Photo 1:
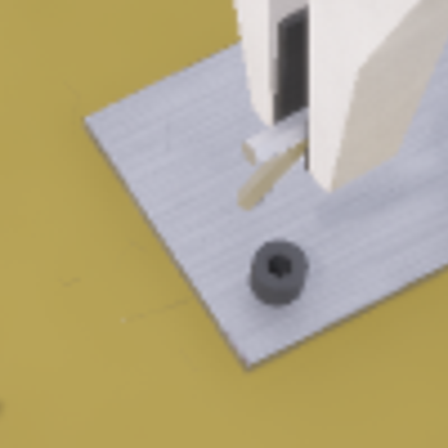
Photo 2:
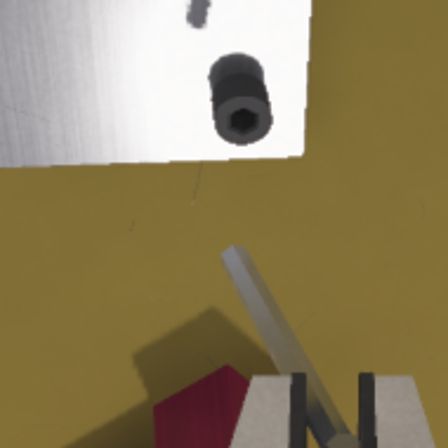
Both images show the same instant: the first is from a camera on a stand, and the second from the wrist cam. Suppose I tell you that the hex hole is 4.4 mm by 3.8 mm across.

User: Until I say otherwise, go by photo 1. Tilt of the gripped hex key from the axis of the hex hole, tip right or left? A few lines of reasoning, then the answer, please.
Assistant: Tip at (247,200)
20 mm back along its center line: (286,157)
If it were straight, that would be at (259,136)
The difference has a component of 30.6 px right
At about 6.79 px/mm, that's 30.6 / 6.79 = 4.5 mm
Its back end leans asin(4.5 / 20) = 13° that way, so its tip points left
Answer: left

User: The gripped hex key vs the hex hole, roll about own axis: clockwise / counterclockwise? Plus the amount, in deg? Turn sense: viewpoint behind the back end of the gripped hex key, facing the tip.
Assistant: counterclockwise, 3 deg

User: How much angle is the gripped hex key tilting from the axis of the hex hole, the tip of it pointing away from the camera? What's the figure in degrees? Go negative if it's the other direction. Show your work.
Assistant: Tip at (247,200)
20 mm back along its center line: (286,157)
If it were straight, that would be at (259,136)
The difference has a component of 13.3 px closer to the camera
At about 5.89 px/mm, that's 13.3 / 5.89 = 2.3 mm
Its back end leans asin(2.3 / 20) = 7° that way, so its tip points farther from the camera
Answer: 7

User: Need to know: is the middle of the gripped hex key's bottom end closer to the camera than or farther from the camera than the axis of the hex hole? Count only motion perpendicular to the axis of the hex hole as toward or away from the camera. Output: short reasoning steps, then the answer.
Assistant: Photo 1: tip at (247,200), hex hole at (280,264)
Photo 2: tip at (233,255), hex hole at (243,121)
Let g be the gap along the axis, d the offset away from photo 1's camera, and s the offset to the right in photo 1
s ≈ -7.1 mm
In photo 1 it looks 8.7 mm out along the axis: 0.46 g + 0.89 d + 0.01 s = 8.7
In photo 2 it looks 18.0 mm out along the axis: 0.59 g - 0.61 d - 0.53 s = 18.0
Solving: g = 22.4 mm, d = -1.7 mm
Answer: closer

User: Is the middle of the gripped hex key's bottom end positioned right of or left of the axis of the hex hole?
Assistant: left

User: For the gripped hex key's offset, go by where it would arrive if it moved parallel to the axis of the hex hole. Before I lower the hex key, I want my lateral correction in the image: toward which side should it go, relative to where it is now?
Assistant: The right.
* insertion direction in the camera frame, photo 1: [0.02, 0.41, 0.91]
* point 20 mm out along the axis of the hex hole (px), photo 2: (256,207)
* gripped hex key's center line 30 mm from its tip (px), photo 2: (310,396)
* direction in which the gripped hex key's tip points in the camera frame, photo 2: [-0.38, -0.61, 0.70]
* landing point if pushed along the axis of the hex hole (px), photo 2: (220,157)
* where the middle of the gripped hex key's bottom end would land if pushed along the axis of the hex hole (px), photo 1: (234,265)

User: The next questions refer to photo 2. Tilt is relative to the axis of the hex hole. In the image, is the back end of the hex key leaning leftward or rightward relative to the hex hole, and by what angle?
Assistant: Rightward, 14°

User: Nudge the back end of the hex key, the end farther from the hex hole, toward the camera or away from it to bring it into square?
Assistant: Away from it
